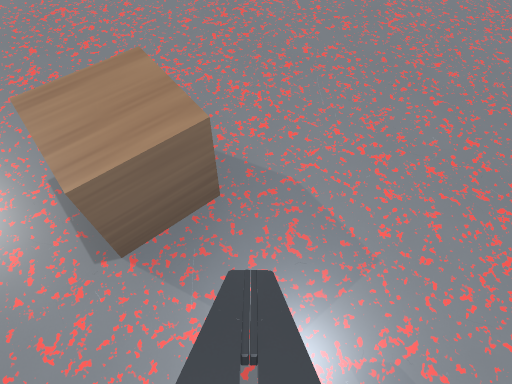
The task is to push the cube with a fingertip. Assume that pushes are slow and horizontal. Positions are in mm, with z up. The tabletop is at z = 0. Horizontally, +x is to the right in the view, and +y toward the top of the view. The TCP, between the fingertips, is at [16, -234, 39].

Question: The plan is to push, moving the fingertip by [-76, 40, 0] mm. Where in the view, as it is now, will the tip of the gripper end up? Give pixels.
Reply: [76, 183]

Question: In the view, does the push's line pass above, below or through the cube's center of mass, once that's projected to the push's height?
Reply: Below it

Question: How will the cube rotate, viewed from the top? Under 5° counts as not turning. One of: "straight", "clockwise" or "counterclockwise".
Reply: clockwise
